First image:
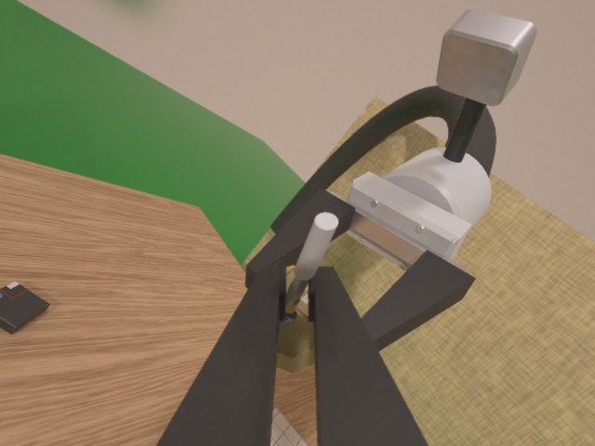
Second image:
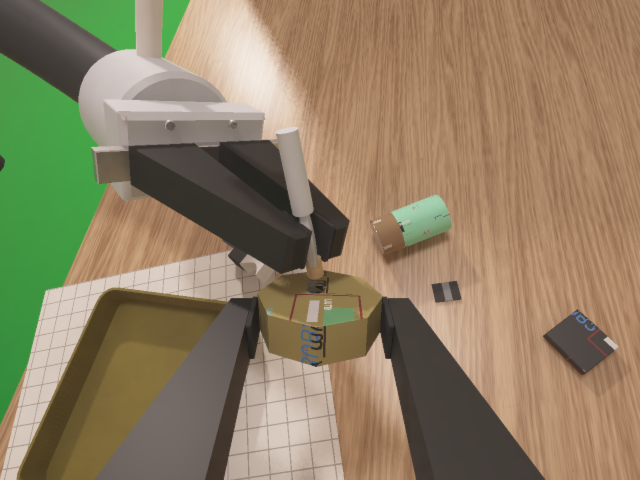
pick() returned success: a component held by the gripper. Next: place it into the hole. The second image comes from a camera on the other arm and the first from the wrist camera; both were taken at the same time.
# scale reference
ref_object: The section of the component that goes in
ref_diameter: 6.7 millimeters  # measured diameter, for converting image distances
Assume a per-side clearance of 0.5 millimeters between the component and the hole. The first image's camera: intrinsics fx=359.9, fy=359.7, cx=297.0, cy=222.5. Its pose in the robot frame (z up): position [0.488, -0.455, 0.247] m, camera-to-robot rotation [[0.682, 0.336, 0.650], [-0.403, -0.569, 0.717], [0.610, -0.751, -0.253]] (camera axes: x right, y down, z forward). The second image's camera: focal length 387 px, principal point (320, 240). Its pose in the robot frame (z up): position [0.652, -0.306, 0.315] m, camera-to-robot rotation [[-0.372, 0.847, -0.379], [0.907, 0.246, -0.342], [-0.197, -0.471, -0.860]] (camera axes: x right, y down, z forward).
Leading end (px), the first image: (288, 307)
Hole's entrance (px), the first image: (289, 314)
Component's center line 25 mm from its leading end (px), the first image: (302, 276)
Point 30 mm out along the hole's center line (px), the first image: (288, 276)
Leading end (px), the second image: (315, 275)
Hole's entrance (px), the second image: (315, 289)
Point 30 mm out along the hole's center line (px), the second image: (316, 218)
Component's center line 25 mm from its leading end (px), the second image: (304, 219)
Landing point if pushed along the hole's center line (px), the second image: (315, 289)
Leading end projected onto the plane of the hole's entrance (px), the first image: (289, 314)
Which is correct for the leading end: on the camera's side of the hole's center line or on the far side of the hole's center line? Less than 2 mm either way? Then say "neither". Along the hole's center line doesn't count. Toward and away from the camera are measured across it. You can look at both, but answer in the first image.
neither
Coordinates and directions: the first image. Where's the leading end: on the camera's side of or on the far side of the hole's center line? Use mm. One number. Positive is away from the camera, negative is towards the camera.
0
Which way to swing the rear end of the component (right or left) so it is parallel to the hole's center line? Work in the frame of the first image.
Left
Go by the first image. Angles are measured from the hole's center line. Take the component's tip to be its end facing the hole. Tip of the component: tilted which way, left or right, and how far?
13° to the left
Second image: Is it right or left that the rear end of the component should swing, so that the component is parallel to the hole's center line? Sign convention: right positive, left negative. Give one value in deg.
10
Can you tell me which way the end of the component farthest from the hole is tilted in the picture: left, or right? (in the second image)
Left
